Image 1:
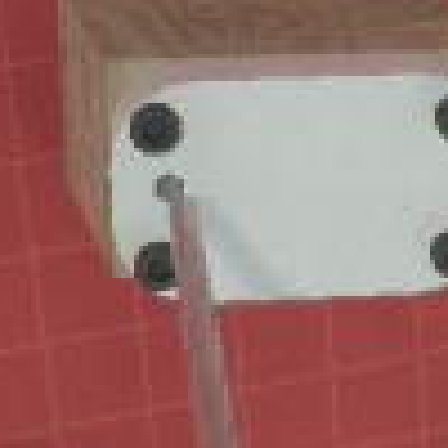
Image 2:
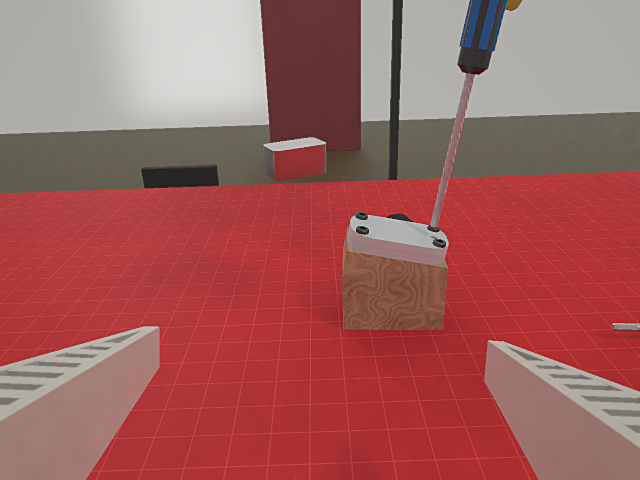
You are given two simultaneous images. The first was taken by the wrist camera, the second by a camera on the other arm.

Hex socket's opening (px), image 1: [169, 187]
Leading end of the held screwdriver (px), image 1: [181, 205]
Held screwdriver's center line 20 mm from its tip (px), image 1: [193, 287]
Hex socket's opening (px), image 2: [433, 237]
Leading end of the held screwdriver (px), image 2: [433, 226]
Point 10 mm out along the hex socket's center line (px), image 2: [438, 218]
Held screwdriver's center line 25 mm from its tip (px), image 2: [446, 175]
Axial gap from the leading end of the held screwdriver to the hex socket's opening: 0.0058 m
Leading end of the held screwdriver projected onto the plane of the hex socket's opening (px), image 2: [430, 237]
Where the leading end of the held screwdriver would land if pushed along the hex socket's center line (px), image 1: [179, 186]
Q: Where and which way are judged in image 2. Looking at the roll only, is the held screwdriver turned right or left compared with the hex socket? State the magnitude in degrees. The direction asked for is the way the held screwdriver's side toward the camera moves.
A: Hard to tell from this view: probably between 9 deg left and 27 deg right. A closer look or another angle would help.
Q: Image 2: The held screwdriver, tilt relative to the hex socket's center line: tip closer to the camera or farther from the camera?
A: Closer
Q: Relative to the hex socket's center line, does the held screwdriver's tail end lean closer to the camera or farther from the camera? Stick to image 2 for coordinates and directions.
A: Farther
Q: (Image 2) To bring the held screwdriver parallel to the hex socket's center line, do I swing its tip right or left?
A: Left
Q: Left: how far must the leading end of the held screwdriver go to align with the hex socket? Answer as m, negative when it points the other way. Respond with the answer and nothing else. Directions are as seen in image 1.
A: 0.0013
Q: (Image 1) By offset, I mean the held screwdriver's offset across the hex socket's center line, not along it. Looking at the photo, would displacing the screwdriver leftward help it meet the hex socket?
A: Yes
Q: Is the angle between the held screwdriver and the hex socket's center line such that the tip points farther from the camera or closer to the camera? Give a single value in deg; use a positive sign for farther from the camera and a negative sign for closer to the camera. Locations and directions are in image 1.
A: -3
